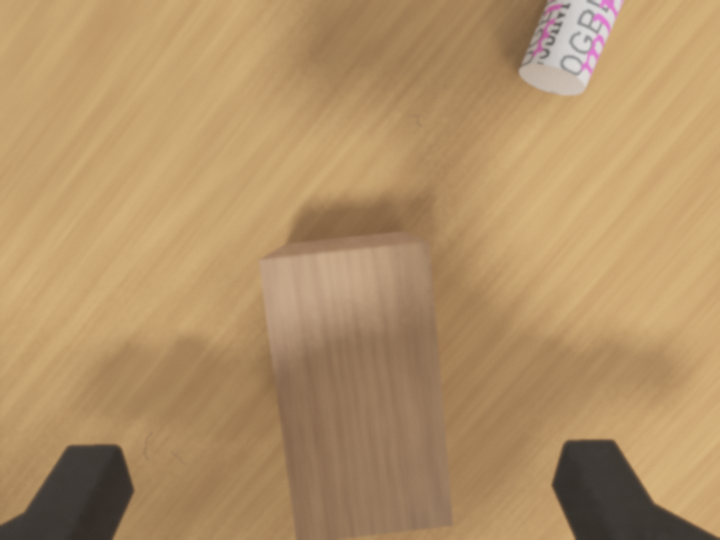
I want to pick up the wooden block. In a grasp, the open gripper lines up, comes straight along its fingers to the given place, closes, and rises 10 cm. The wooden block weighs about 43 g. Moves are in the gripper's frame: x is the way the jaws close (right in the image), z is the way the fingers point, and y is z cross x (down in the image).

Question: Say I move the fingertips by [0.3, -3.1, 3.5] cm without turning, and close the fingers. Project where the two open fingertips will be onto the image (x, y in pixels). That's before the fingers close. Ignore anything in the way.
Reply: [174, 246] and [536, 246]

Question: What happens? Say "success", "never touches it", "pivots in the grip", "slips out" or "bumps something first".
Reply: success
